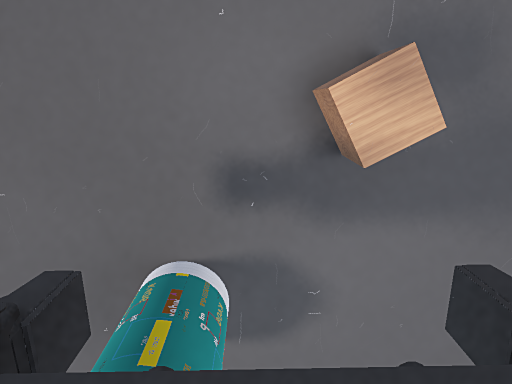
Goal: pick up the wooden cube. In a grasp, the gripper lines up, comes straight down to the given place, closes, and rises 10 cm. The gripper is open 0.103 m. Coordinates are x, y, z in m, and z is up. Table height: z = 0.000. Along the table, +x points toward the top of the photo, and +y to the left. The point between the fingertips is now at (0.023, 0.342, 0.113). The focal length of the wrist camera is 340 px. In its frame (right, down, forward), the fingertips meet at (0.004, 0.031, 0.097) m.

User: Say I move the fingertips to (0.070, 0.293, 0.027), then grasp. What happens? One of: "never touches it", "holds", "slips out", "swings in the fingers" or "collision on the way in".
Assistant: holds

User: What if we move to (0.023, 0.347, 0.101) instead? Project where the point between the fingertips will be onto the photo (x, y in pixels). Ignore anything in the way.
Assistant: (251, 279)

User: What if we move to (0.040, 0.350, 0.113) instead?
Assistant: (241, 246)

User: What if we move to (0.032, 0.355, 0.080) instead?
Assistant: (231, 229)

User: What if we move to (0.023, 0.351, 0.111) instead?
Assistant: (238, 296)
